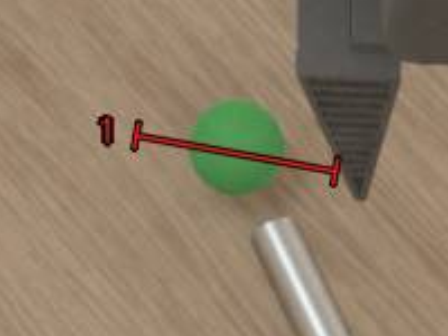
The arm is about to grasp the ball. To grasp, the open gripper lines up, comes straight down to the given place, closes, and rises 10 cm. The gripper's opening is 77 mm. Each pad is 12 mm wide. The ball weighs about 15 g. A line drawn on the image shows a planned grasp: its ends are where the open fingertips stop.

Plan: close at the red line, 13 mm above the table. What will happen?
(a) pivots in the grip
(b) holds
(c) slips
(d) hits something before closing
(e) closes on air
b
